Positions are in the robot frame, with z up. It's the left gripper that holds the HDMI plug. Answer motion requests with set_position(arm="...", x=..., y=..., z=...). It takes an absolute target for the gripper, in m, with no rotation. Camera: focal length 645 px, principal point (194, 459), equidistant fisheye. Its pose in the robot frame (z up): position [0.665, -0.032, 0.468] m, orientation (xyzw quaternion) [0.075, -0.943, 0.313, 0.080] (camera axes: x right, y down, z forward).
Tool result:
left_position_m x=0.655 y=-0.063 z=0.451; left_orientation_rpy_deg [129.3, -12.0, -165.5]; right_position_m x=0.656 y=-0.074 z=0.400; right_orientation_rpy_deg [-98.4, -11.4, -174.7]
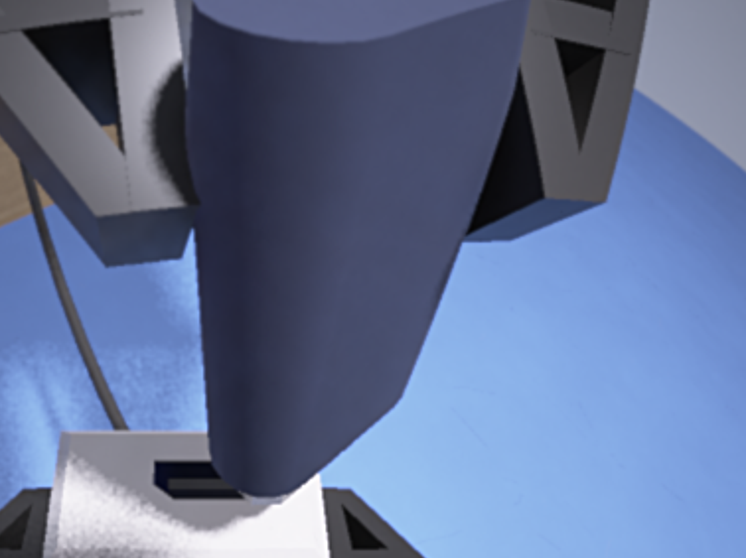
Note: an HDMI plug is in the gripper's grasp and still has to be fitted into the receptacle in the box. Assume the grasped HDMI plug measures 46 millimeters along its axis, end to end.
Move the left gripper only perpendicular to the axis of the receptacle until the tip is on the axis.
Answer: set_position(arm="left", x=0.663, y=-0.064, z=0.450)

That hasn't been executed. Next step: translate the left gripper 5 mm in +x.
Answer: set_position(arm="left", x=0.660, y=-0.063, z=0.451)
